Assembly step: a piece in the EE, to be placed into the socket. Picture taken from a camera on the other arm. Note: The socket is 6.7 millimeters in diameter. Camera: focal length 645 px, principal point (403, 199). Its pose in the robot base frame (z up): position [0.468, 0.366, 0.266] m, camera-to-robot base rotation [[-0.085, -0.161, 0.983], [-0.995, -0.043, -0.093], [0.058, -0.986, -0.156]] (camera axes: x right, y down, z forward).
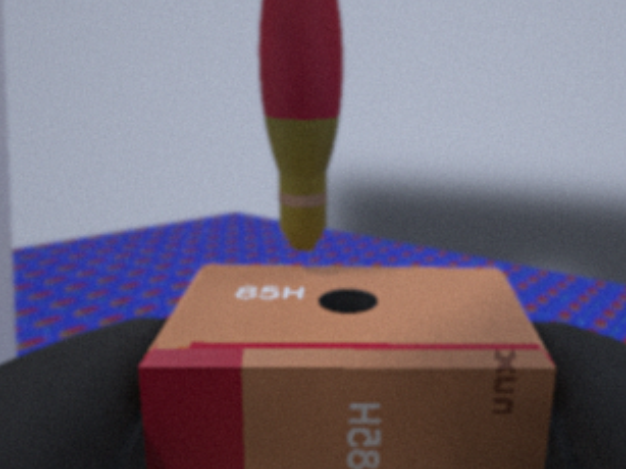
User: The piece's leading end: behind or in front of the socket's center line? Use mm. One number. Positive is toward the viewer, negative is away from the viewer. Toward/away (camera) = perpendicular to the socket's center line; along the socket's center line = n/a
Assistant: -8.6
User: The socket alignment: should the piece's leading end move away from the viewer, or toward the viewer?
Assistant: Toward
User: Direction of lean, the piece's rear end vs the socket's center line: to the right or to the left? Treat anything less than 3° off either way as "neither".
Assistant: neither
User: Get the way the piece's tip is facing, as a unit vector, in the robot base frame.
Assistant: [0.10, -0.04, -0.99]
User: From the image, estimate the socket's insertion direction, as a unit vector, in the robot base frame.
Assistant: [0.12, -0.03, -0.99]
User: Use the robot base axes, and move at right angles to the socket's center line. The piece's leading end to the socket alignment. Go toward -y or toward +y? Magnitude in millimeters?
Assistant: -y, 5.6 mm
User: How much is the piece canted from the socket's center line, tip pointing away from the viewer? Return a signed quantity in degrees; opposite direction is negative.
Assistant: -1
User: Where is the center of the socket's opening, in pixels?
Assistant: (348, 300)
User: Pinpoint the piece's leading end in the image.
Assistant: (303, 247)
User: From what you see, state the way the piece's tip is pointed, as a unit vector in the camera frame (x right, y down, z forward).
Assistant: [-0.03, 0.97, 0.25]
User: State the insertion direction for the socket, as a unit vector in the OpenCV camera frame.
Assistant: [-0.04, 0.96, 0.27]
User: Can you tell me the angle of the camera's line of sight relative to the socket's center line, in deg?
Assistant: 65°
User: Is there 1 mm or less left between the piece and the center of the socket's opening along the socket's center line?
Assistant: No
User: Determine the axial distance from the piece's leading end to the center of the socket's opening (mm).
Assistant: 3.2 mm
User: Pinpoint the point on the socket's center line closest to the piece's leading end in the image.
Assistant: (348, 274)
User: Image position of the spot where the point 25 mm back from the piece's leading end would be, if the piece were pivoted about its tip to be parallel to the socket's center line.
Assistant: (303, 41)
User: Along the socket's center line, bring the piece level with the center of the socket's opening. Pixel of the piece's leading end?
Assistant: (303, 271)
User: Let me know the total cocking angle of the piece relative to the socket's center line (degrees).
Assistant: 2°
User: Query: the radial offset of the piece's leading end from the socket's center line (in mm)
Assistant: 10.1 mm
